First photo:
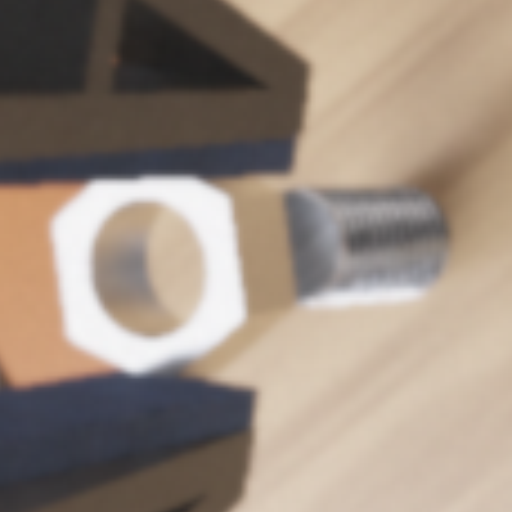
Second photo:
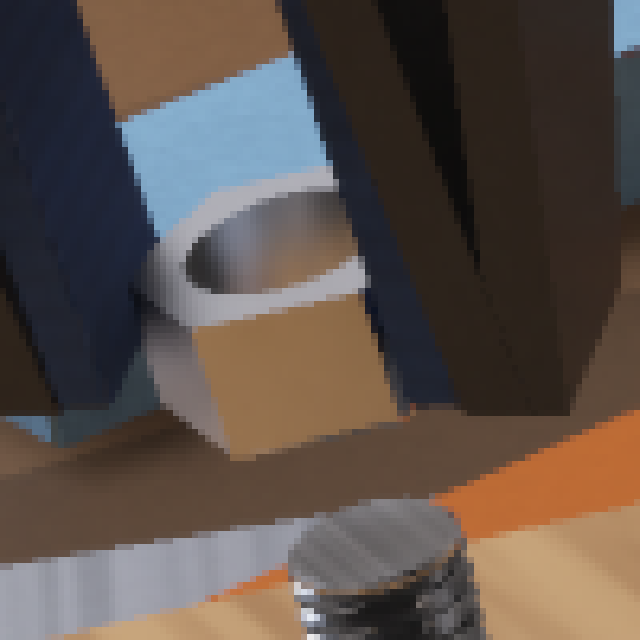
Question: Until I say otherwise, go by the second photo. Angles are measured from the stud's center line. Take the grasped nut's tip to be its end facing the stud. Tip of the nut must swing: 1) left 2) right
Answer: 1

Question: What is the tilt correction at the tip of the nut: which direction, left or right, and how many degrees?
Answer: Left, 4°

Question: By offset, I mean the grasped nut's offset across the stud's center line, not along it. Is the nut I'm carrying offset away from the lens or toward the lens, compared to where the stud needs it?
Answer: It's offset away from the lens.
